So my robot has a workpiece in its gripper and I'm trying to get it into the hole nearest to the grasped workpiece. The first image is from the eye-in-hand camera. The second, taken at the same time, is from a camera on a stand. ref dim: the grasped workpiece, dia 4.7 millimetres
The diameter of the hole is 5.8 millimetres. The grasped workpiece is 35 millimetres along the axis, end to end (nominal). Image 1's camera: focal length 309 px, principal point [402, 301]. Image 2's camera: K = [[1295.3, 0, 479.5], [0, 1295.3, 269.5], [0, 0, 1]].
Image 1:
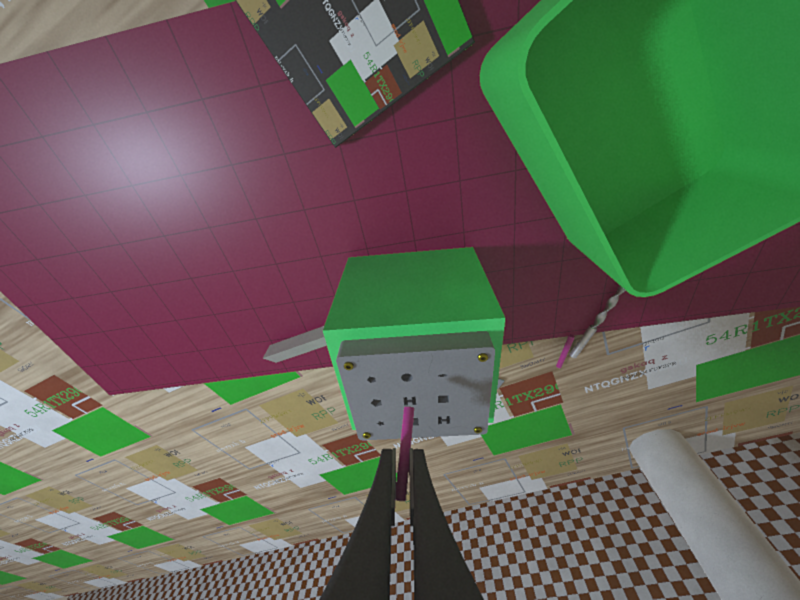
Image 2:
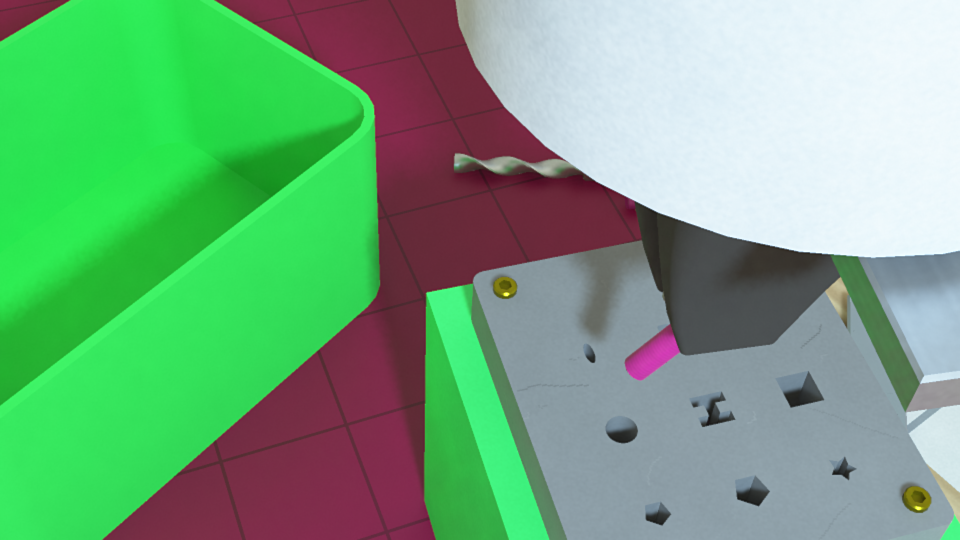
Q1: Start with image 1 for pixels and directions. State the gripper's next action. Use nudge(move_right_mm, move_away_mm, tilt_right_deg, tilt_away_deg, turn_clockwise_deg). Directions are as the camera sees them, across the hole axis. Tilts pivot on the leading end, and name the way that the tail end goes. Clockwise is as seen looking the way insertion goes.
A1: nudge(-0.9, -0.3, 7, -31, 0)
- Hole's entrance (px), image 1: [406, 377]
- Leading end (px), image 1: [409, 407]
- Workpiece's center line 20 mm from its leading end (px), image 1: [404, 457]
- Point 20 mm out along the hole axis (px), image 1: [407, 412]
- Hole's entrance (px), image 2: [621, 429]
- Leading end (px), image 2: [634, 369]
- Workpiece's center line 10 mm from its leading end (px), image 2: [672, 339]
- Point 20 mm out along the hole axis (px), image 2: [636, 363]
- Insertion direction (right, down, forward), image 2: [-0.04, 0.65, 0.76]
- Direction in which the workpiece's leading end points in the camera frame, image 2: [-0.56, 0.53, 0.64]
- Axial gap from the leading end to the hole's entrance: 16.9 mm
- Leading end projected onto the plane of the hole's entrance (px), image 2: [622, 424]
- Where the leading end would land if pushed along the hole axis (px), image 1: [408, 378]
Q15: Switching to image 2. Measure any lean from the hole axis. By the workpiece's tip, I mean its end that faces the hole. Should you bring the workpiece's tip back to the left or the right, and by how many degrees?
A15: The right, 30.6°
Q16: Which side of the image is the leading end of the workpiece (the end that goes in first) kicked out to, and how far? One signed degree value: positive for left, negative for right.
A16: 30.6°
